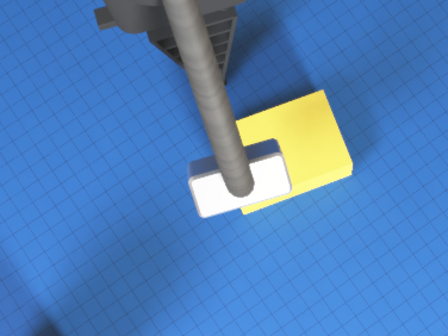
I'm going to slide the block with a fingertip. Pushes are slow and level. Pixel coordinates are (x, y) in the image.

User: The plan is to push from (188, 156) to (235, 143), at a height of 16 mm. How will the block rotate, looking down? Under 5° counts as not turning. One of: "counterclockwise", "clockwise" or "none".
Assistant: clockwise
